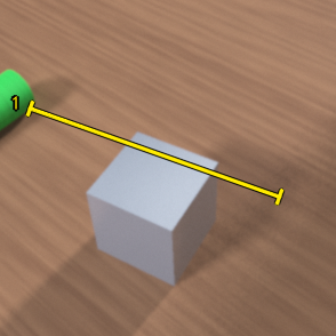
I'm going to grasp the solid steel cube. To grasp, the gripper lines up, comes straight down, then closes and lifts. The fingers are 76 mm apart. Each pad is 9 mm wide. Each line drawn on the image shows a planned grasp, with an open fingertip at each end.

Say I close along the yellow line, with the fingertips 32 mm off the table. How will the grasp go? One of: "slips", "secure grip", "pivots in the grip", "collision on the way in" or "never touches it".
never touches it
